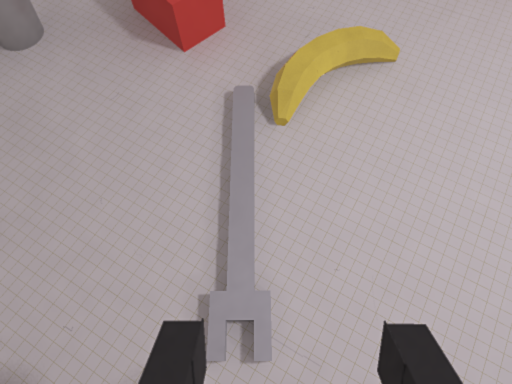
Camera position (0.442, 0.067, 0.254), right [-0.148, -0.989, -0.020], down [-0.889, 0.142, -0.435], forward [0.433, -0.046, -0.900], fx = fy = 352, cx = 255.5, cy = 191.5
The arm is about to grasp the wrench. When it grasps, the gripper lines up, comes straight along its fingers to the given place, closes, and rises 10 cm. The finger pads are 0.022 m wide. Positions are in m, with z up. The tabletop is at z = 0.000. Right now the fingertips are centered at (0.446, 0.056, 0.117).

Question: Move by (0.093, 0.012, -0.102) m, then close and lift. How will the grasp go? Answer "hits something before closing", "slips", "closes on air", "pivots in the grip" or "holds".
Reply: holds

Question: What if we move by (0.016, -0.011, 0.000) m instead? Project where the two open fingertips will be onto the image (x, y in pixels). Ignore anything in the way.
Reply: (231, 294) and (396, 296)

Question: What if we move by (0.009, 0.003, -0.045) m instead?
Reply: (210, 329) and (340, 331)

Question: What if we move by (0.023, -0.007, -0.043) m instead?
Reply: (229, 295) and (354, 297)
